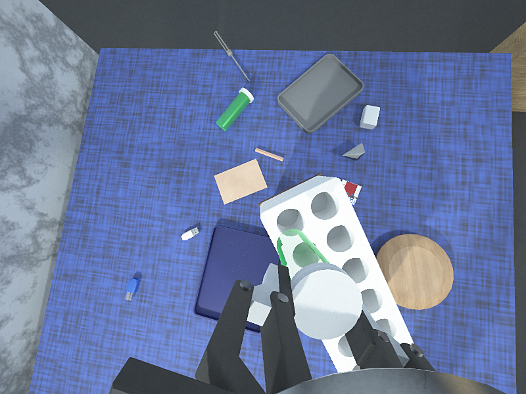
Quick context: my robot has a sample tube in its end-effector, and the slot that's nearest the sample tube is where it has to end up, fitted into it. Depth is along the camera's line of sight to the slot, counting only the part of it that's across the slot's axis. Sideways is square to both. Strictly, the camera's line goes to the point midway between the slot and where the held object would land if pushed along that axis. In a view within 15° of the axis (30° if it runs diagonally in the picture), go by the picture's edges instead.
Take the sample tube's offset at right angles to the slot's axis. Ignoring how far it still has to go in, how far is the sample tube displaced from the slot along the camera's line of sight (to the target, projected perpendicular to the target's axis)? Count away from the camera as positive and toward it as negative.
+6.9 mm
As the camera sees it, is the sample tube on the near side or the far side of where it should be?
the far side
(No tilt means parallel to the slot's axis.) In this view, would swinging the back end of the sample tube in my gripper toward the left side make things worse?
No
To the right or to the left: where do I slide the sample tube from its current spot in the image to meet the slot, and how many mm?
To the right, 7.5 mm
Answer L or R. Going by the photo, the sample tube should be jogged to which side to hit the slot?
R
